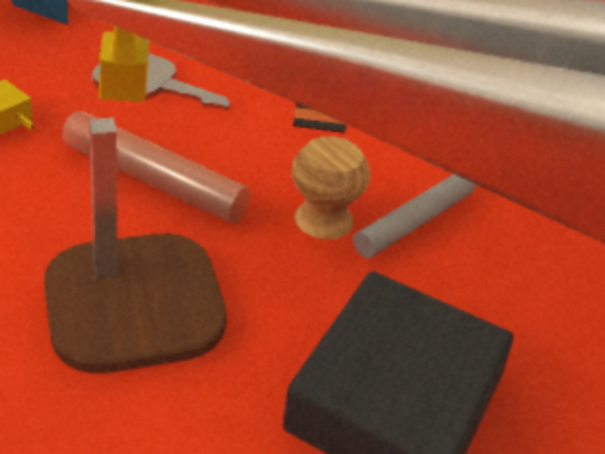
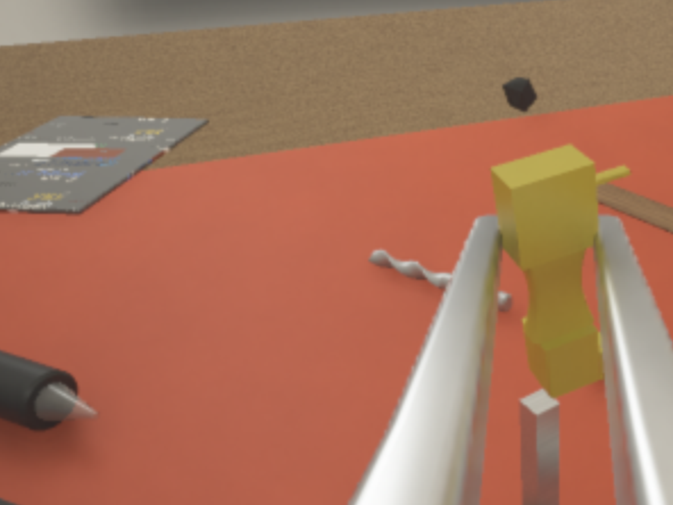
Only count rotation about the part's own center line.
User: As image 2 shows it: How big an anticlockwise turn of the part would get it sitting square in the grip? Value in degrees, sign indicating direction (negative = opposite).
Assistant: -26
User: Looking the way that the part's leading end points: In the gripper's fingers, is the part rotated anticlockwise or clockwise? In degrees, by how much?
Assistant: 26° anticlockwise
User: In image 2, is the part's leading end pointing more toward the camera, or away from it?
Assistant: Away
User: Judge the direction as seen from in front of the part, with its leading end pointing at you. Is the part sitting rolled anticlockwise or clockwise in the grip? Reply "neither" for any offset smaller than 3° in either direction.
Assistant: Clockwise
